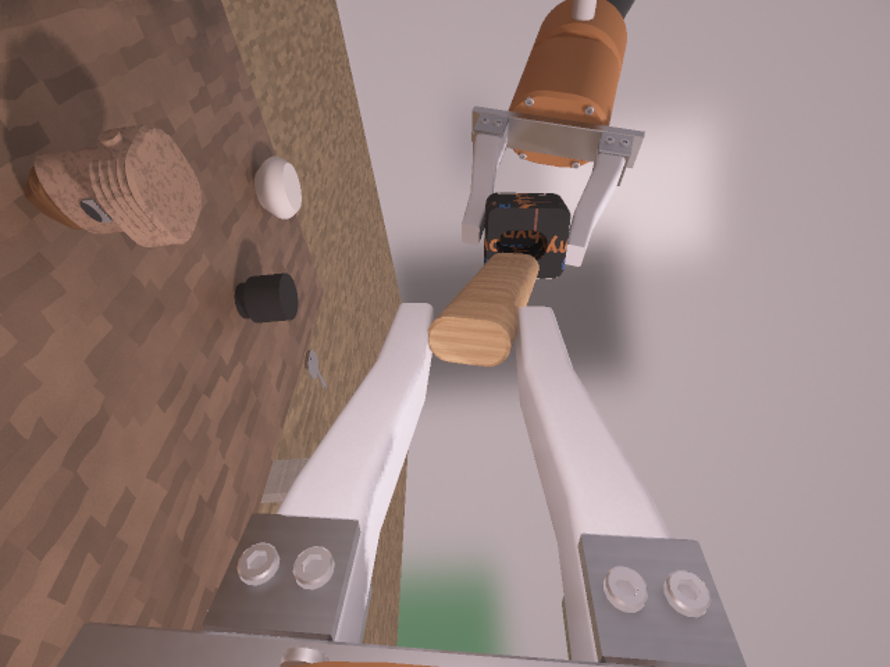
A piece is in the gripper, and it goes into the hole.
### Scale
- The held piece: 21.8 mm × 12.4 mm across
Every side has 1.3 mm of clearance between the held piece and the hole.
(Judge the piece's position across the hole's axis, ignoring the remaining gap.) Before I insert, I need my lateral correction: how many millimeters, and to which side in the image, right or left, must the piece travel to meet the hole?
5.3 mm, right
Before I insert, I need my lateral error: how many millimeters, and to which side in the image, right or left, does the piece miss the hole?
5.3 mm, left
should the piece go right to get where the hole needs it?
yes
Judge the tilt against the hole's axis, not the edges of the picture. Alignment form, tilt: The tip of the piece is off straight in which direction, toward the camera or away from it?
The tip is off straight by 11° away from the camera.
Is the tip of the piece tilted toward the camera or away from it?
away
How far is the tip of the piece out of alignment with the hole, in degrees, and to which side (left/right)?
8 degrees, right
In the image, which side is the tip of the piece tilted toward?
Right
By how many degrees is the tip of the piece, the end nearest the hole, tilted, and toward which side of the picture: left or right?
8° to the right
